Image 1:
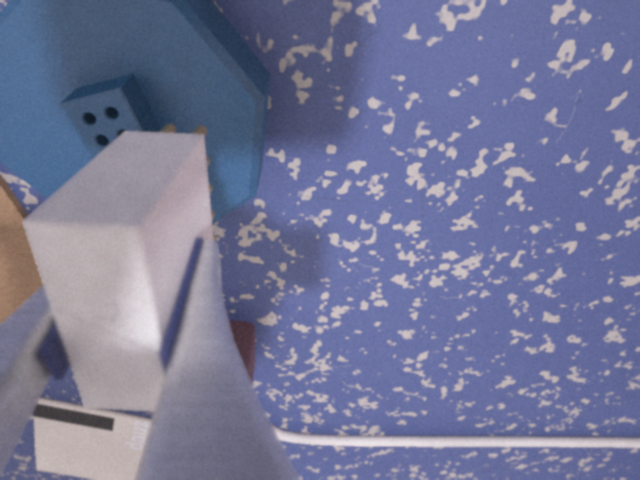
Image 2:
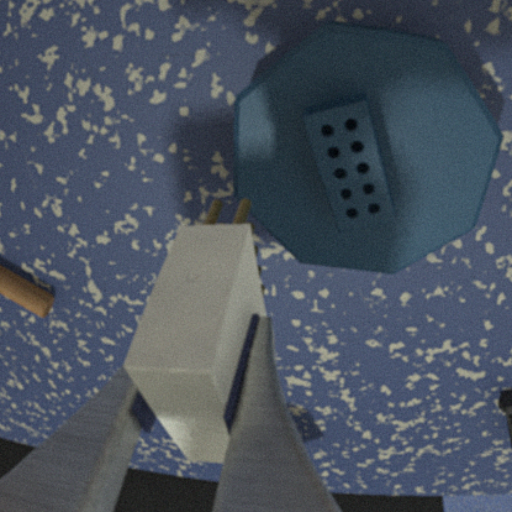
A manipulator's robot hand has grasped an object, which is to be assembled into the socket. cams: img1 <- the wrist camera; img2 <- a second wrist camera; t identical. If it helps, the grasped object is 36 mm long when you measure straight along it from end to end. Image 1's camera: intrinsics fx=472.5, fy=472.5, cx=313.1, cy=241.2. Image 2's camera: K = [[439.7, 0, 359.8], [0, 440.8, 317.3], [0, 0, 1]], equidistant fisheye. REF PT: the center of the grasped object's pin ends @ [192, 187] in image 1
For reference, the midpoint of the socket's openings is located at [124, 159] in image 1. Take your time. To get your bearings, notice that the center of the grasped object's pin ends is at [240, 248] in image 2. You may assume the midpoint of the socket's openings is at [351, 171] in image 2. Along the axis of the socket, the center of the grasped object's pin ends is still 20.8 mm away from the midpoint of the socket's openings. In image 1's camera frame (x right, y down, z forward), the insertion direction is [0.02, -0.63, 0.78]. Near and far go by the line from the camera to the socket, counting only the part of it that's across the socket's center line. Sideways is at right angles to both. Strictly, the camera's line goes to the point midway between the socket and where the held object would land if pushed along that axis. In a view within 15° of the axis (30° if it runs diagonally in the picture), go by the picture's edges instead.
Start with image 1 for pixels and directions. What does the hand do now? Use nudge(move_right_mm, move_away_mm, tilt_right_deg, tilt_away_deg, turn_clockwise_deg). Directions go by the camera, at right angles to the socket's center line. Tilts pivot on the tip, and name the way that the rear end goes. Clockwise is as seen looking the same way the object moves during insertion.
nudge(-13.2, 16.7, 5, 5, -16)

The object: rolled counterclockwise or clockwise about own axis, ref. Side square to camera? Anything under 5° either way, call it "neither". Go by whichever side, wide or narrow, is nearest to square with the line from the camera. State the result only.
counterclockwise
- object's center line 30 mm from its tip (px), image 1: [129, 294]
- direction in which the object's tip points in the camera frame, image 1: [0.03, -0.53, 0.85]
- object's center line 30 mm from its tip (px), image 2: [204, 385]
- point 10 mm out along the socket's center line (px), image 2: [349, 191]
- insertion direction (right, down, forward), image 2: [0.01, -0.67, 0.75]
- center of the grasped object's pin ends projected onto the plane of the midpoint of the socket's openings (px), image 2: [261, 198]
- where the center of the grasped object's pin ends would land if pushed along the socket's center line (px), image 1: [214, 133]
